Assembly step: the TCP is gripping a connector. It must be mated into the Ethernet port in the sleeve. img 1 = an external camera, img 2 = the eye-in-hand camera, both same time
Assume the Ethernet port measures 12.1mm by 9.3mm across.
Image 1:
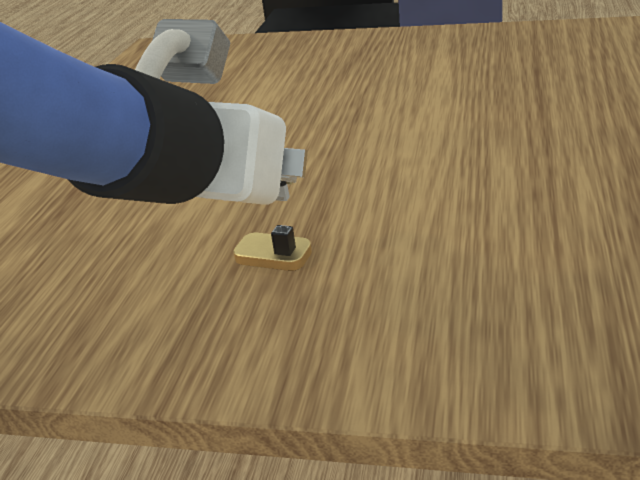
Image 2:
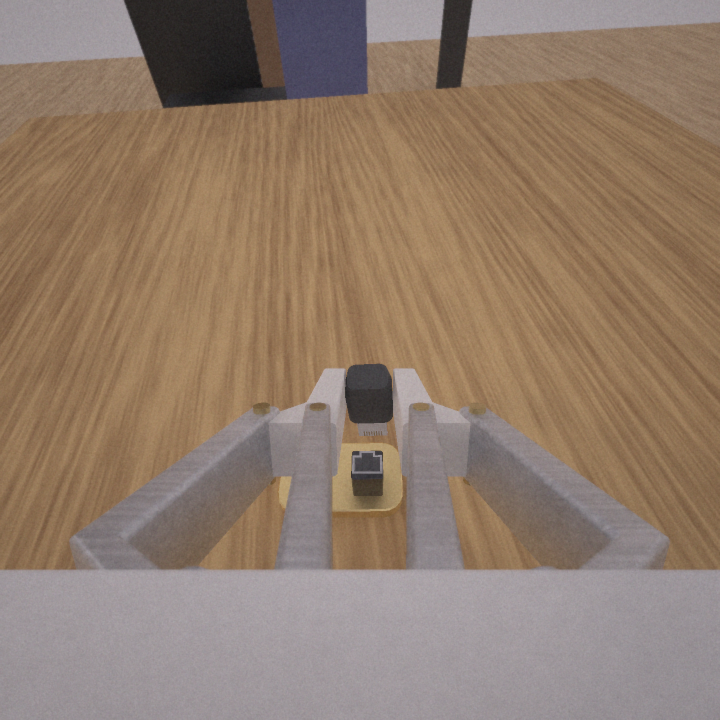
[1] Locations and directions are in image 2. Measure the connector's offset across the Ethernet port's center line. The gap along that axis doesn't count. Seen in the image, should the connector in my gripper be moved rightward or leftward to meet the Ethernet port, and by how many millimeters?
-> Leftward, 3 mm

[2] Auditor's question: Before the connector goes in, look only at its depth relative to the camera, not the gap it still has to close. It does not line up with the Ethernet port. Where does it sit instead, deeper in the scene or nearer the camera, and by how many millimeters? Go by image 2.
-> Deeper in the scene, 2 mm

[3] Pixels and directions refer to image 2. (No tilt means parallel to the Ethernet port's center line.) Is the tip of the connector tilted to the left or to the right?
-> The tip is tilted to the right.

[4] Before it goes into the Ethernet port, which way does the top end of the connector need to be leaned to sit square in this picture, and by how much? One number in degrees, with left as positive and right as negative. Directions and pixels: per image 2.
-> -3°

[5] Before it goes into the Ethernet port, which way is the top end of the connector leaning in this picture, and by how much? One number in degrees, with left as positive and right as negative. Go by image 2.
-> 3°
